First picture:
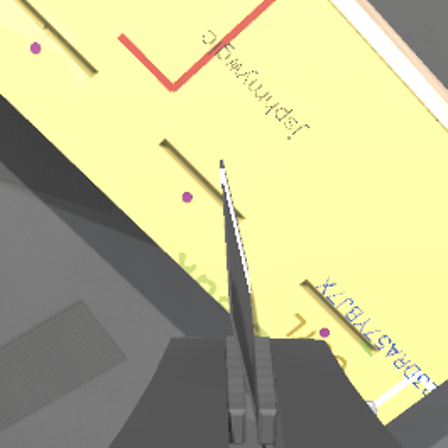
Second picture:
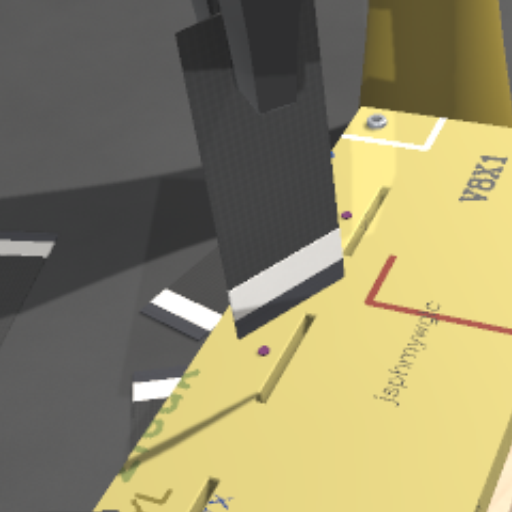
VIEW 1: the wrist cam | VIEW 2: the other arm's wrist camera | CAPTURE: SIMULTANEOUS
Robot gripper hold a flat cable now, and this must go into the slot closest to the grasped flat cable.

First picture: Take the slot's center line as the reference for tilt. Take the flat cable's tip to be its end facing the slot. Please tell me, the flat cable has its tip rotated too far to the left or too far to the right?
Too far to the left.

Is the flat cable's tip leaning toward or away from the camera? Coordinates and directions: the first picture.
It's leaning toward the camera.

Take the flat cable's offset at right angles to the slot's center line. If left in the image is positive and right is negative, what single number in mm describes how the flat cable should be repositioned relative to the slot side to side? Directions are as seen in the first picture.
+5.6 mm

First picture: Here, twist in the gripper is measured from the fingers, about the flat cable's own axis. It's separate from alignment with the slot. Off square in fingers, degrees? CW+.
-13°

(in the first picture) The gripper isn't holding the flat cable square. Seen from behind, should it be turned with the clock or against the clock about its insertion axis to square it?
It should be turned with the clock.

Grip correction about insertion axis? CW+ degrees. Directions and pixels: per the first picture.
+13°

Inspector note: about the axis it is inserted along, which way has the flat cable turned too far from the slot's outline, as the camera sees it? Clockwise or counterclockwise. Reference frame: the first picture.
clockwise

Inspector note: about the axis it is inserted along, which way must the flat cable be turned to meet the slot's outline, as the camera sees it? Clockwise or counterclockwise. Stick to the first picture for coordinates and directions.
counterclockwise
